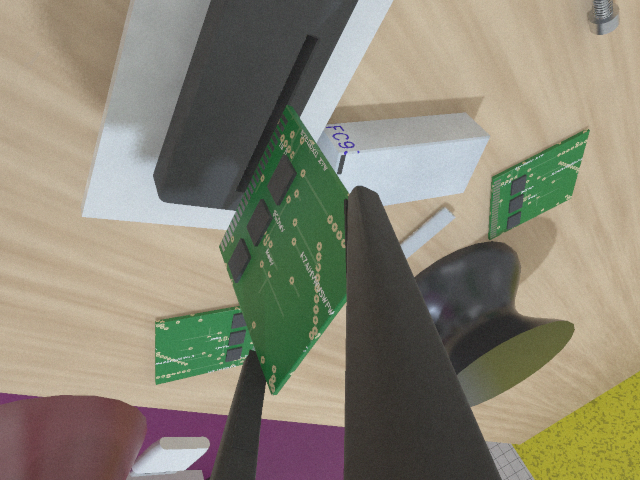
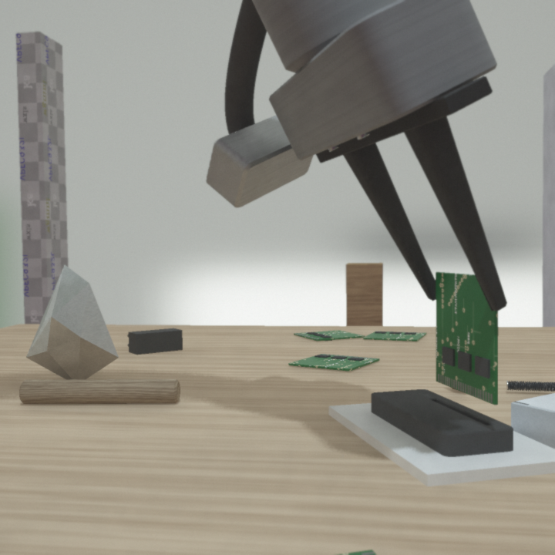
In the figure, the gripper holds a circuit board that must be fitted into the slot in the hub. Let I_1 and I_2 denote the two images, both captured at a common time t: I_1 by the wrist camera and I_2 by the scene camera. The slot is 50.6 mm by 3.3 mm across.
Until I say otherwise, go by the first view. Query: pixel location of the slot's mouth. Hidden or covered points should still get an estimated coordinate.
(273, 123)
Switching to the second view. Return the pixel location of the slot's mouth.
(459, 410)
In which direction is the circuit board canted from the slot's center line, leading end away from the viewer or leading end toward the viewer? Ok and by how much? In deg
0 degrees
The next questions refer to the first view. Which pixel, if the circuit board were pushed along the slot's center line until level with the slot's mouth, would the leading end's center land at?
(240, 158)
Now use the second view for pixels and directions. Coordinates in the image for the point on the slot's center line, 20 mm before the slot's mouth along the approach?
(459, 365)
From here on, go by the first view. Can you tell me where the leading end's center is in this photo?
(251, 182)
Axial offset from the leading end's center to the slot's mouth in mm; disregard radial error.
11.2 mm
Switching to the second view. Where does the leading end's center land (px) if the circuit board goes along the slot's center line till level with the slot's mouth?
(464, 418)
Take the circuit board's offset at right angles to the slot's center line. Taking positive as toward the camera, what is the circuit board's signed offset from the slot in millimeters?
+14.0 mm
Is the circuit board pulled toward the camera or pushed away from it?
pulled
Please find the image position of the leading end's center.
(464, 392)
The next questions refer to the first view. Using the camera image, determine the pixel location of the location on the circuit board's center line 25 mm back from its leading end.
(282, 247)
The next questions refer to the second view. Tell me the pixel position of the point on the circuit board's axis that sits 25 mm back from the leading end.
(464, 333)
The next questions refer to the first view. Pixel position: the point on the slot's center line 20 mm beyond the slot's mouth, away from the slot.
(298, 166)
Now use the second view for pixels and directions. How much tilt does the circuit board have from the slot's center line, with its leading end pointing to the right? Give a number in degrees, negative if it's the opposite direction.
0
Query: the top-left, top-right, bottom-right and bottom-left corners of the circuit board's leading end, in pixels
(436, 381), (439, 381), (497, 404), (493, 404)
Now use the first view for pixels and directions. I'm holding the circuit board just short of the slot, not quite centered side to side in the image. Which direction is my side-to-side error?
Leftward.
